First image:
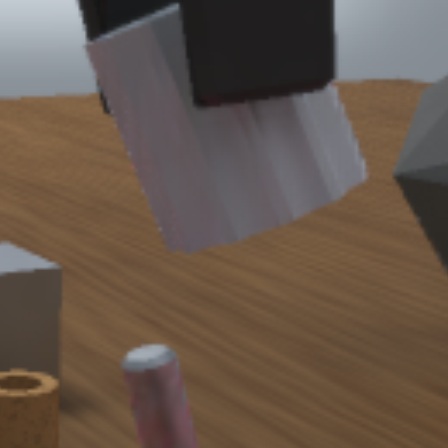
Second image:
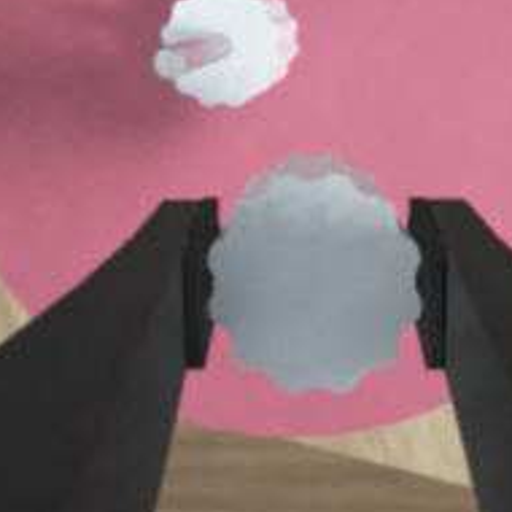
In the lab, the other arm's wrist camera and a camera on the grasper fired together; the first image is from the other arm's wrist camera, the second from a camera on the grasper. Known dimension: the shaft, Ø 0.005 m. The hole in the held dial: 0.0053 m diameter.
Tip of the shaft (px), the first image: [147, 352]
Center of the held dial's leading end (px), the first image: [267, 209]
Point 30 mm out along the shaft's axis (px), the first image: [68, 23]
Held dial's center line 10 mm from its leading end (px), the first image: [231, 122]
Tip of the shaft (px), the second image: [167, 62]
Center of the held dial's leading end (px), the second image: [313, 235]
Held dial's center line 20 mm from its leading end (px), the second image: [314, 274]
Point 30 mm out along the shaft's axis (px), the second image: [73, 90]
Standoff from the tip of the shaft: 3 mm
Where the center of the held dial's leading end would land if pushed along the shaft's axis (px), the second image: [316, 227]
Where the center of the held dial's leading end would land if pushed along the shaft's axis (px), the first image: [273, 239]

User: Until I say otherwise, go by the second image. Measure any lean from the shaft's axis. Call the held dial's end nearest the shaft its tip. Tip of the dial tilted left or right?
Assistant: Left

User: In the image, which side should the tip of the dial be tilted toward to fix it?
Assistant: Right

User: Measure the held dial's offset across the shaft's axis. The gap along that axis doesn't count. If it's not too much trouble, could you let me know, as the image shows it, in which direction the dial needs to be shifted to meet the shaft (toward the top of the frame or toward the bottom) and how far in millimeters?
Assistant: Toward the top of the frame, 23 mm

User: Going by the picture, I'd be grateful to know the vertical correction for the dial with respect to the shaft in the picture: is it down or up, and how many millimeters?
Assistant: Up, 23 mm

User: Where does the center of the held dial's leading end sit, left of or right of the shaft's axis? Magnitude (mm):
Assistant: Right, 21 mm

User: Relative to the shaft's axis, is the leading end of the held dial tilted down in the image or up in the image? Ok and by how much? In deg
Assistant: Down, 7°

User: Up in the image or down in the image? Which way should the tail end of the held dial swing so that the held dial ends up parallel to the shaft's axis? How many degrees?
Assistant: Down, 7°

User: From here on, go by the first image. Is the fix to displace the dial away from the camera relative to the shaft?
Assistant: No

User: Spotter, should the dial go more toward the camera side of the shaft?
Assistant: Yes

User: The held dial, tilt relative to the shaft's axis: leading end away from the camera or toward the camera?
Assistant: Toward

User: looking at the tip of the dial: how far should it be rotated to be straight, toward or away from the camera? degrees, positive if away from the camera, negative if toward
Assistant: +4°
